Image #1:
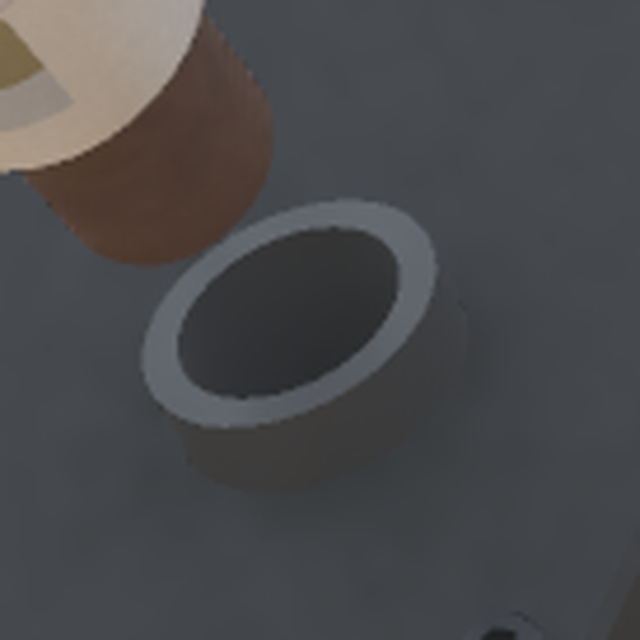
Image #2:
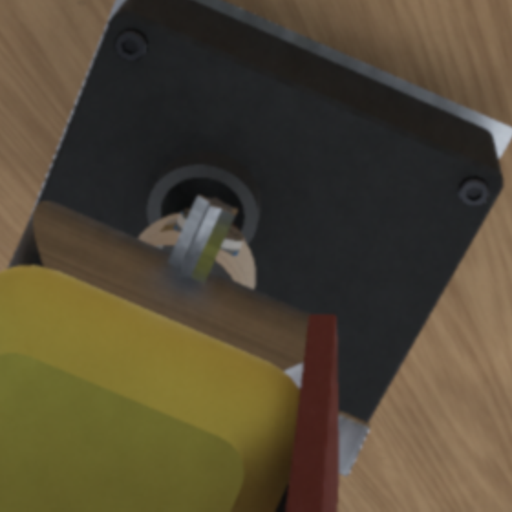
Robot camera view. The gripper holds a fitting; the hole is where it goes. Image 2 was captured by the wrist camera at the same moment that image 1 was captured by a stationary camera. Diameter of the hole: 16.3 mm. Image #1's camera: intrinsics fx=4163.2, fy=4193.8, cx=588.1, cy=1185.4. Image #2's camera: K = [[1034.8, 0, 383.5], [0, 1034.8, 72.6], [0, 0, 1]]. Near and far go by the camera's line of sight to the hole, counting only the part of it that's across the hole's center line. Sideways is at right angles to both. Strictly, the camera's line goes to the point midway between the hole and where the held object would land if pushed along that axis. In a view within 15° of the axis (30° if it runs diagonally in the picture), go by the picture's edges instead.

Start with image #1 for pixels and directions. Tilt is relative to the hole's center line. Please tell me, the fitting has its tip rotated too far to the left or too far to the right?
Too far to the right.

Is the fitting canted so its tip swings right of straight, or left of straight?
Right

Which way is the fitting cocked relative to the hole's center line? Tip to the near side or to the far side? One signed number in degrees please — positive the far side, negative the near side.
15

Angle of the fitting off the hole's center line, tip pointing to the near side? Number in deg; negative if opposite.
-15

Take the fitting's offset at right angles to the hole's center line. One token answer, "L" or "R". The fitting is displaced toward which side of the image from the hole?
L

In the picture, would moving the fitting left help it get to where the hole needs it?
No
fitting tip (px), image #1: [172, 165]
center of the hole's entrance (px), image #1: [287, 311]
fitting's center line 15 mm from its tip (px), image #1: [65, 36]
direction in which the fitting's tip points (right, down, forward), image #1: [0.35, 0.31, 0.88]
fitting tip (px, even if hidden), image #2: [203, 251]
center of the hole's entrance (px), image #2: [202, 214]
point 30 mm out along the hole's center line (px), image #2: [173, 302]
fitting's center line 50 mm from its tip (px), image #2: [157, 342]
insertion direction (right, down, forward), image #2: [0.00, -0.36, 0.93]
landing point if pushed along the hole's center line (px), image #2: [214, 214]
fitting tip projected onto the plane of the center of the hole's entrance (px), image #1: [255, 323]

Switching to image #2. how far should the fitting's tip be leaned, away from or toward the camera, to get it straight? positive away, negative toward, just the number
-17°

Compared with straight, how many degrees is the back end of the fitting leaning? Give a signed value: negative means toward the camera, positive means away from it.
-17°
